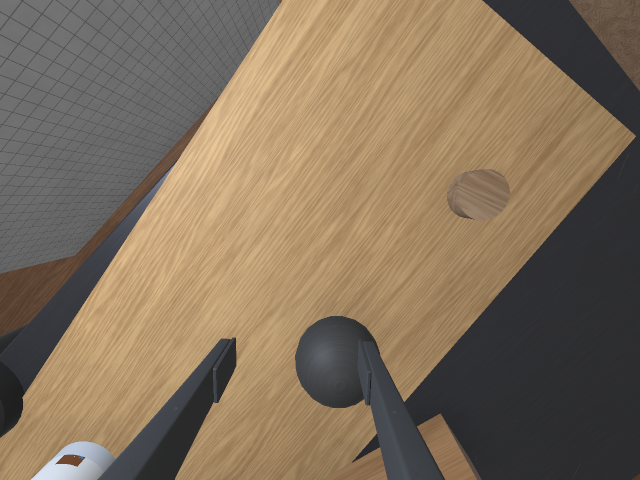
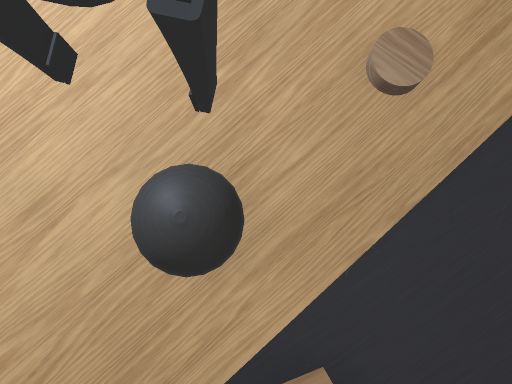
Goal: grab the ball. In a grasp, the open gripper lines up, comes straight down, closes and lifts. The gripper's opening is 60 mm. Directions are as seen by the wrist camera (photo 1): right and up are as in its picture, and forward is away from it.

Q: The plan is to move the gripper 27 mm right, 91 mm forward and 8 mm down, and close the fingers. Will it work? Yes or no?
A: No
